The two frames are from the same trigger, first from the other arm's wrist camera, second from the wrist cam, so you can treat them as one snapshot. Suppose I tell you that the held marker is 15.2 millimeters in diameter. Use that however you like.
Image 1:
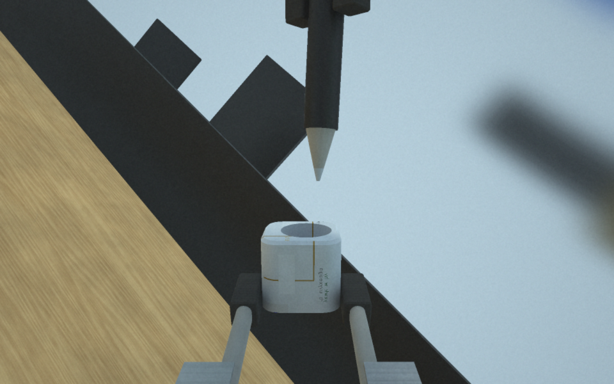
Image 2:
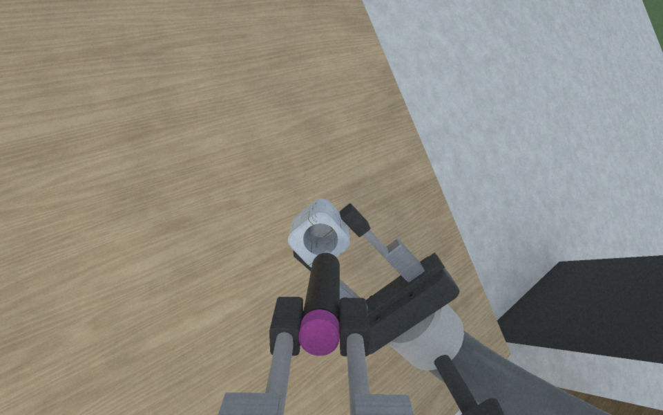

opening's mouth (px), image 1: (306, 229)
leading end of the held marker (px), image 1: (318, 181)
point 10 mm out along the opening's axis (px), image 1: (306, 208)
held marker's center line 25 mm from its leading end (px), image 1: (320, 123)
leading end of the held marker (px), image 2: (327, 251)
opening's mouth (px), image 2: (320, 239)
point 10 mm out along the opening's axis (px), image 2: (320, 246)
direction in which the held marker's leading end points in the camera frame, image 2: [0.02, -0.24, 0.97]
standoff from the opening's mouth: 22.6 mm
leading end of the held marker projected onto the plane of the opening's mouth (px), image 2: (327, 236)
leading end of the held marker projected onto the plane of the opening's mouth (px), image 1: (317, 230)

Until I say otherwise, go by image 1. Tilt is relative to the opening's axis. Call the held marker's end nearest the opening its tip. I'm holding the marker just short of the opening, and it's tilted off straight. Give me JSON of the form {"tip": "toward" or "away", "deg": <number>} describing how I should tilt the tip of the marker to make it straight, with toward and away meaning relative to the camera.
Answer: {"tip": "away", "deg": 5.4}

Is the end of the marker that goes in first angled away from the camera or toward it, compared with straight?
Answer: toward
